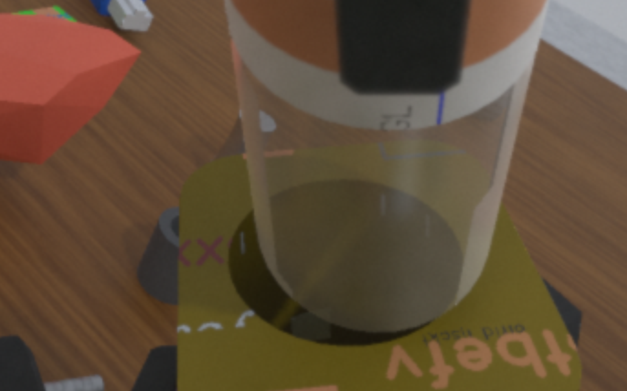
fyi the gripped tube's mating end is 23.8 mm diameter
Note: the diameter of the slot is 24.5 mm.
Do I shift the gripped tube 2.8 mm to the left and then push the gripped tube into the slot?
No. Swing the gripped tube's tail end 22° further from the camera, pivoting on its leading end. Then make that move, and slide it straight in.
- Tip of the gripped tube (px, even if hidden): (371, 219)
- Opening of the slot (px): (344, 252)
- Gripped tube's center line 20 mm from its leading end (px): (376, 104)
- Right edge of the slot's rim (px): (462, 256)
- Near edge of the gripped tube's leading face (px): (372, 323)
